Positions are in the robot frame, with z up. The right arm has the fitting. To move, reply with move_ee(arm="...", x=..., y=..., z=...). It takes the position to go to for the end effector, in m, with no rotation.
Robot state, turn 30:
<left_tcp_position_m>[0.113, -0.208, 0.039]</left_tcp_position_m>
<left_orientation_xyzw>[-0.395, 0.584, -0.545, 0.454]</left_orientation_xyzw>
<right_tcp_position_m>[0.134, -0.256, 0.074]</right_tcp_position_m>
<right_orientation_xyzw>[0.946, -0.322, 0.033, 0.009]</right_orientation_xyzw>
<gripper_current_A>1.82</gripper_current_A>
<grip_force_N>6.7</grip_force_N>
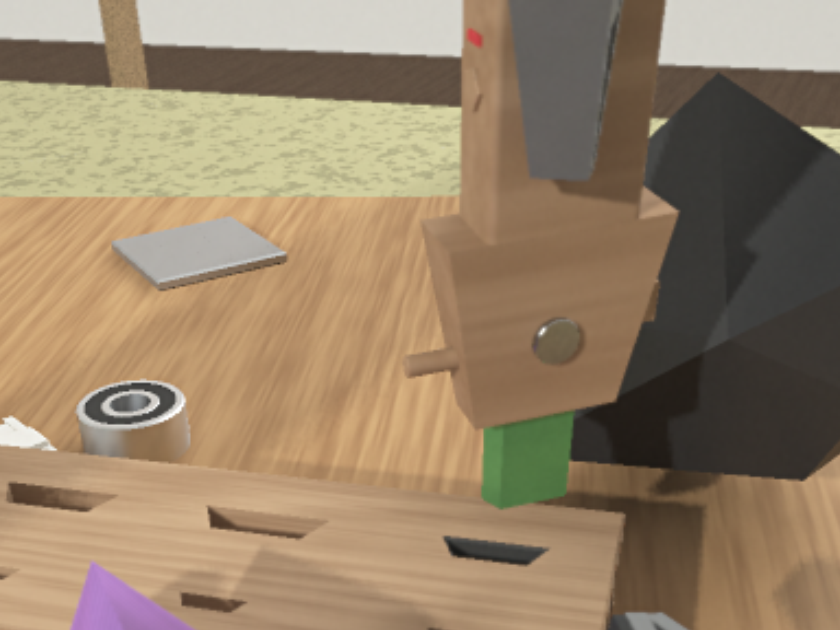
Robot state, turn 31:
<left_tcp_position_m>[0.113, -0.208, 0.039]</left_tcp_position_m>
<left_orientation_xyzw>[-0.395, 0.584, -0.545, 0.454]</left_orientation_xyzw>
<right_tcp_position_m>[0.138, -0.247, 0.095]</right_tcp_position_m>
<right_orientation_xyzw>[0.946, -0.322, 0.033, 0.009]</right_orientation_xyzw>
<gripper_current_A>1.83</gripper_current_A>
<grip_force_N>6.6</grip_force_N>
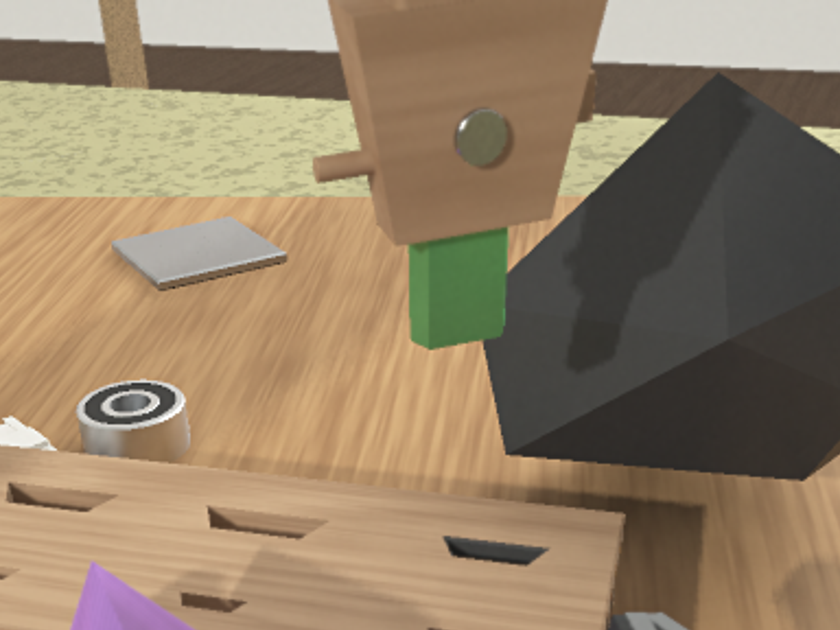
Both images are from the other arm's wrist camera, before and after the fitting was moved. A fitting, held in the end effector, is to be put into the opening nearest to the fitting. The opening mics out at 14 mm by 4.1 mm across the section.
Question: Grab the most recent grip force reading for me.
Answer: 6.6 N

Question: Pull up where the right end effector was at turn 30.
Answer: [0.134, -0.256, 0.074]
